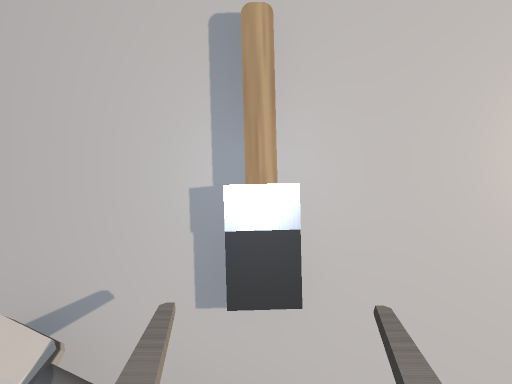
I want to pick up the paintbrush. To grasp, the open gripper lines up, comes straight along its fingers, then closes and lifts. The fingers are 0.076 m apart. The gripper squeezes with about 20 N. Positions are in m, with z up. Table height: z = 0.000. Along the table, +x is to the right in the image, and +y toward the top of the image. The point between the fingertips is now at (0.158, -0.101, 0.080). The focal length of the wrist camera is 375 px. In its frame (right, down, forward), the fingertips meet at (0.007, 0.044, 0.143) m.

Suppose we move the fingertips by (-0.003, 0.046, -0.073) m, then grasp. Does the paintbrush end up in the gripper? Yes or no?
Yes
